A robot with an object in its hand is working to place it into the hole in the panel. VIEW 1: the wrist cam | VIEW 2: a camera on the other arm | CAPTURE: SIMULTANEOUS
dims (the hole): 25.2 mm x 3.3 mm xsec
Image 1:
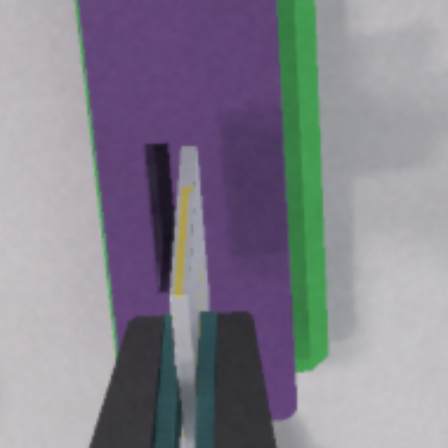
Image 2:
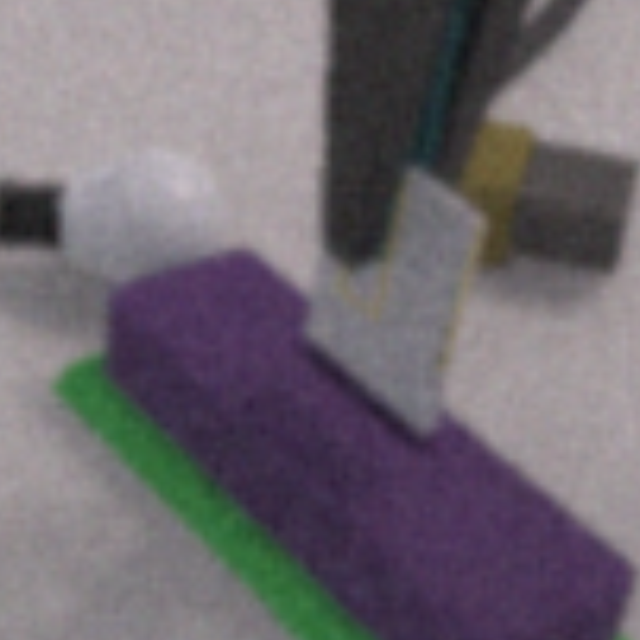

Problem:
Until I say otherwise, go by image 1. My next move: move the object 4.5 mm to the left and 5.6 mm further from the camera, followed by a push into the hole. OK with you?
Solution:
Yes. It's already straight, so go ahead.
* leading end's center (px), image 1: (195, 222)
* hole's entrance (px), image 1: (163, 220)
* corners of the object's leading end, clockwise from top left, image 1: (181, 145), (197, 144), (209, 295), (194, 295)
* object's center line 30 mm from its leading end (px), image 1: (187, 372)
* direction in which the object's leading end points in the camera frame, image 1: [-0.01, -0.35, 0.94]
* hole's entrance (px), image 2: (362, 395)
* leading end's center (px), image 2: (367, 379)
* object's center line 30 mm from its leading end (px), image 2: (409, 185)
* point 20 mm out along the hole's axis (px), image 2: (387, 274)
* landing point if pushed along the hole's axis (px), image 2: (357, 427)
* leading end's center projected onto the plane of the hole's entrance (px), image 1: (197, 189)
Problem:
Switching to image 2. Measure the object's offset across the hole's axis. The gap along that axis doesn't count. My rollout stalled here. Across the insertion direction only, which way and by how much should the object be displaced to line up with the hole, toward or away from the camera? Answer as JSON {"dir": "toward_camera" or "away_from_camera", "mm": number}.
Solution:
{"dir": "away_from_camera", "mm": 7.2}
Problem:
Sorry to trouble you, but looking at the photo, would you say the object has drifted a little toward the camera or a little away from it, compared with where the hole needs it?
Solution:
toward
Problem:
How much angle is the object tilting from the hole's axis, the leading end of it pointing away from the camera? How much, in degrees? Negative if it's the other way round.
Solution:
0
